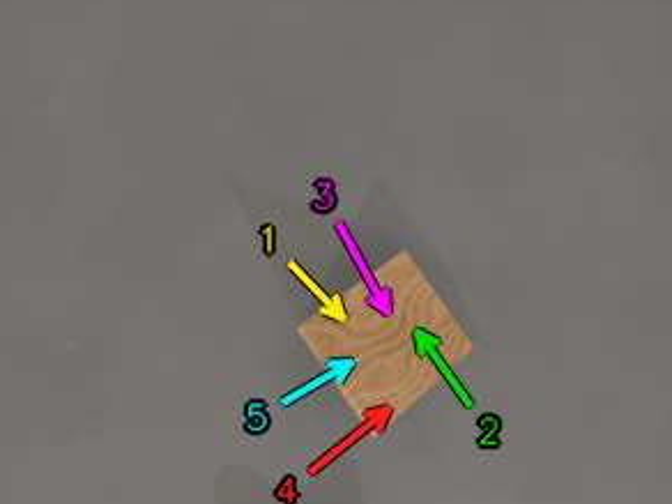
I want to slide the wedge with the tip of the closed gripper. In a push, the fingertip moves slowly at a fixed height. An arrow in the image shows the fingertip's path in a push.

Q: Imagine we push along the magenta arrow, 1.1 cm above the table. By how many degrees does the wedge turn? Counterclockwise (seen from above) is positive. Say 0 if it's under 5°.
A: -26
